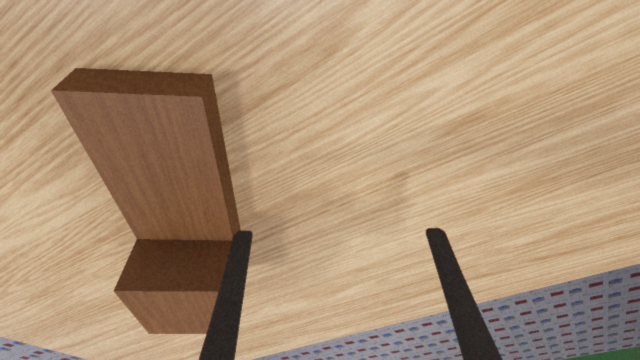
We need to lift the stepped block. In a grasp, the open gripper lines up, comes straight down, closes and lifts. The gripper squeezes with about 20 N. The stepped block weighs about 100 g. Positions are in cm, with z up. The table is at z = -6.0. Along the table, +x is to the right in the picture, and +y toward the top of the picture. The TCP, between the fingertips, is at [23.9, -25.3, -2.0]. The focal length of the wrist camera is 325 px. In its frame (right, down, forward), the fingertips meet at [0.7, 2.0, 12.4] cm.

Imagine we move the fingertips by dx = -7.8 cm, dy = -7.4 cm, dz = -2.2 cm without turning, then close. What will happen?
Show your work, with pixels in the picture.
Open fingertips: [141, 279] and [255, 277]
Their height above the table: 1.7 cm
Way in: clear.
The fingers overlap it by 2.6 cm from their tips.
Width at the pads: 4.7 cm
Once gripped, the pads press on it head-on.
Weight: about 100 g
Center of mass: [185, 241], 3.7 cm horizontally from the middle of where it's gripped
The pads can hold that.
Answer: It's held firmly, and lifts cleanly.
